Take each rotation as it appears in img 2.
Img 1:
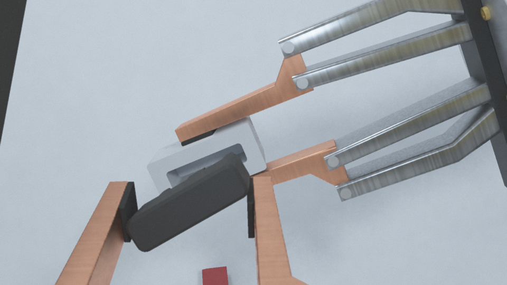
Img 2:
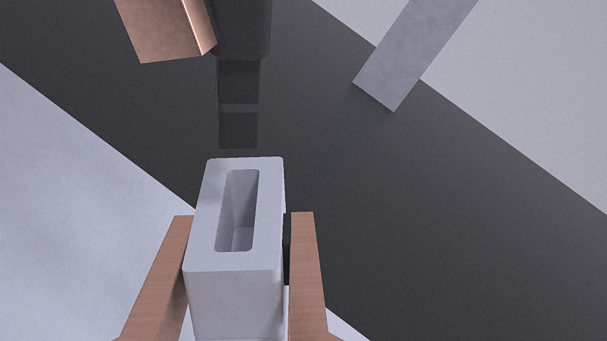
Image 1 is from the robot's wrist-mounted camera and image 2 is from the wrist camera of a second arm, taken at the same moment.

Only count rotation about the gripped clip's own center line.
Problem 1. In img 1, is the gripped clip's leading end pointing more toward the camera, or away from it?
away

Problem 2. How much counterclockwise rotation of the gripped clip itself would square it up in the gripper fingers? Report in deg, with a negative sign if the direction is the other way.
-29
